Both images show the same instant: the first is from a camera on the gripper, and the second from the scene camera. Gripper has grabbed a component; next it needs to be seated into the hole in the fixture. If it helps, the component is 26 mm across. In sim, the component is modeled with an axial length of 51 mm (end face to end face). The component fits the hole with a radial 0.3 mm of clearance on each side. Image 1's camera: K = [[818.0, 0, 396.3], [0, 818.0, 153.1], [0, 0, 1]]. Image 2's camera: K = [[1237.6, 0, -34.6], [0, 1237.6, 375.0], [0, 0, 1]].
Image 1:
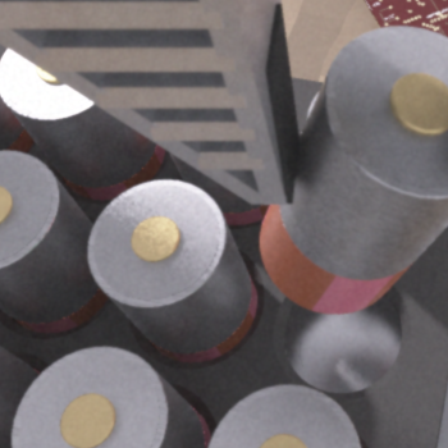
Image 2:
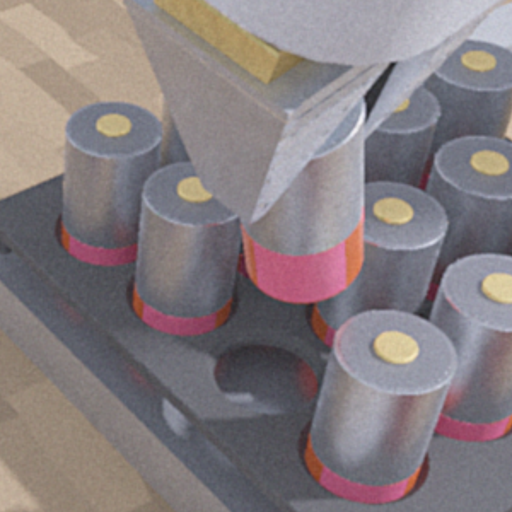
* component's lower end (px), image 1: (331, 245)
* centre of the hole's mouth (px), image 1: (342, 330)
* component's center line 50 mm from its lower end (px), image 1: (422, 106)
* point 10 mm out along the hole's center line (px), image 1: (339, 316)
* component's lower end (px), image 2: (303, 256)
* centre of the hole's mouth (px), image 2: (267, 369)
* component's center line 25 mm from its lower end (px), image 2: (299, 188)
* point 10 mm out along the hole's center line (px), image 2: (272, 342)
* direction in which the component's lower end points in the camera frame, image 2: [0.26, 0.50, 0.82]
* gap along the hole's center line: 40 mm
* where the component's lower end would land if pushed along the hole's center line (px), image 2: (277, 377)
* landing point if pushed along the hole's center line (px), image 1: (343, 314)
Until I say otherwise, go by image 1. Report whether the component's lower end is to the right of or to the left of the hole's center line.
right
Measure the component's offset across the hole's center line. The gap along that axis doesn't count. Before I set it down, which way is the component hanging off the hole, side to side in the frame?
Right
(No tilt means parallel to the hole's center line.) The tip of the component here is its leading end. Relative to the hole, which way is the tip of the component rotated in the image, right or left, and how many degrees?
Left, 17 degrees
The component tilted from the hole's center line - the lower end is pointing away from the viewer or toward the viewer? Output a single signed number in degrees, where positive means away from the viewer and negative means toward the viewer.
4
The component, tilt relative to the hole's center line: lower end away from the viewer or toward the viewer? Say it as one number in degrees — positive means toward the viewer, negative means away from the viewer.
-4
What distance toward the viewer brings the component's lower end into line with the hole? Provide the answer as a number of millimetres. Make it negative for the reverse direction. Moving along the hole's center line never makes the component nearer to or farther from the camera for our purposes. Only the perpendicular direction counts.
3
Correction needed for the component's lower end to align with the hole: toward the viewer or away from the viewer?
toward
